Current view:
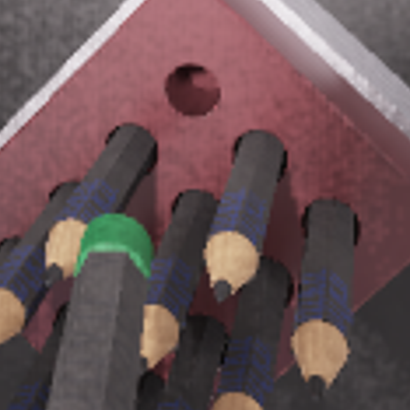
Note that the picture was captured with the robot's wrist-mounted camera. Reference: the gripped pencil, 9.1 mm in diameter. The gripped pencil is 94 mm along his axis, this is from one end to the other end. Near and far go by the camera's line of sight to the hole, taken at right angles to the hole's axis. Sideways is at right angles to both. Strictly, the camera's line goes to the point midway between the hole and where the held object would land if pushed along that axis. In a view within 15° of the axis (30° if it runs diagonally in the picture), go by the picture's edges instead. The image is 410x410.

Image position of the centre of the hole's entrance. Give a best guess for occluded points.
(191, 91)
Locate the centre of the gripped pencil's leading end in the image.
(117, 242)
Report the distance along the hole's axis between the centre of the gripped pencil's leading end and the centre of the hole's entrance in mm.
Can't tell exactly at this size: probably 78 to 105 mm. A closer look would help.
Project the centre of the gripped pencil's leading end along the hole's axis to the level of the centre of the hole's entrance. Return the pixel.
(201, 87)
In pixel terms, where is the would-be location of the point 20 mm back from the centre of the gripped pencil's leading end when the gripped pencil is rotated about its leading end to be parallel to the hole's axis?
(84, 303)
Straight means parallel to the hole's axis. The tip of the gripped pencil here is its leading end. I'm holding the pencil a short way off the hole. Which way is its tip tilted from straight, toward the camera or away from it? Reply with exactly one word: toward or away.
toward
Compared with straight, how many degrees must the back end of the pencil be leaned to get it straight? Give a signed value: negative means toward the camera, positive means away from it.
-5°
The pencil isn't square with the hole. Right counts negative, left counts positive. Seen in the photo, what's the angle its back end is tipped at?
-9°
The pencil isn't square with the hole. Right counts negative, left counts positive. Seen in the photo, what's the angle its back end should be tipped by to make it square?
9°
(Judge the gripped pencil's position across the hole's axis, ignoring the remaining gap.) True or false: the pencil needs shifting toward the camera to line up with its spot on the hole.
False
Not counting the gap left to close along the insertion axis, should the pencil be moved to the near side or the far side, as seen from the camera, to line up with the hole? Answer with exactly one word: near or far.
far
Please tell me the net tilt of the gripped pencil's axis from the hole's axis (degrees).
10
